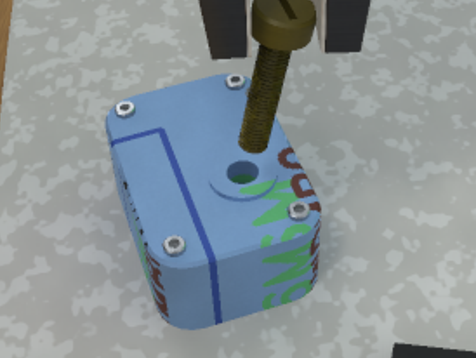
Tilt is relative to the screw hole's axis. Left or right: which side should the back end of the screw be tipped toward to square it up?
Left
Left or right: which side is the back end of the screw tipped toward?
Right
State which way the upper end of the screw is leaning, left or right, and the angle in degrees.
Right, 11 degrees
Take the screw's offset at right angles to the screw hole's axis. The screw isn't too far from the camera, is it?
No, it isn't.
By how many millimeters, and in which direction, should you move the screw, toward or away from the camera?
7.1 mm away from the camera
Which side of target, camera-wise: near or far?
Near.
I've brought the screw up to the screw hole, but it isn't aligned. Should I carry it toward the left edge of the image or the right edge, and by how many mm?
The left edge, 2.3 mm
